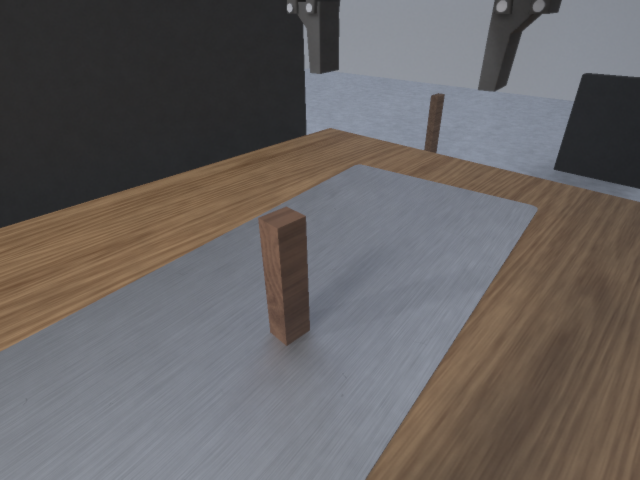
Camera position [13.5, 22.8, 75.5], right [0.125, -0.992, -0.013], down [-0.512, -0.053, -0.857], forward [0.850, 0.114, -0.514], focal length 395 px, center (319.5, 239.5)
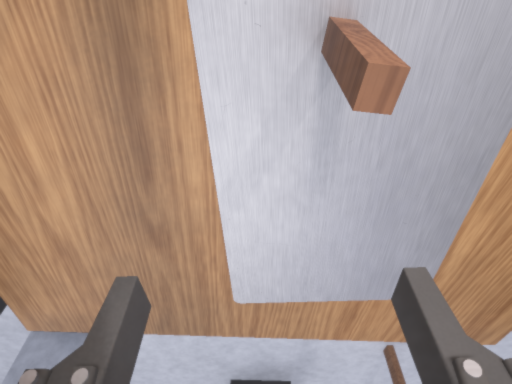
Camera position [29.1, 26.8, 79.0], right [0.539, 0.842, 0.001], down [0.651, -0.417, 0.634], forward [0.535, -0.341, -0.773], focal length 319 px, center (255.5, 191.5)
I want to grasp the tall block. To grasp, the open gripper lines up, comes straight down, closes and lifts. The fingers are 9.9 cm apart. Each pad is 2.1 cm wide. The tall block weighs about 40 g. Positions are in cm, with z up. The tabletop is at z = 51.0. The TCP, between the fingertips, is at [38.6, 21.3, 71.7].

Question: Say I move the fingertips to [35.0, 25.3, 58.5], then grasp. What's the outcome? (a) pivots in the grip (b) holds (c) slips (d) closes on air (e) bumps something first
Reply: e

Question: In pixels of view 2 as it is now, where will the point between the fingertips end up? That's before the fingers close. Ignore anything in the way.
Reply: [286, 52]

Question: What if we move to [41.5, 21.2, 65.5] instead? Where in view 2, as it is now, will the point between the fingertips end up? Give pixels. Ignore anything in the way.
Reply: [288, 223]

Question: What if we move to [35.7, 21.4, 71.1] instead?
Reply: [229, 234]

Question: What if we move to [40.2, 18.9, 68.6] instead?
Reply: [243, 266]

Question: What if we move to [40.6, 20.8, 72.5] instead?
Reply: [283, 334]

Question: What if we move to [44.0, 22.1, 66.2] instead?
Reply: [323, 249]

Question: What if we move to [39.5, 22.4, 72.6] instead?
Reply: [307, 312]

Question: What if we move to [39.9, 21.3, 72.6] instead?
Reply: [285, 324]
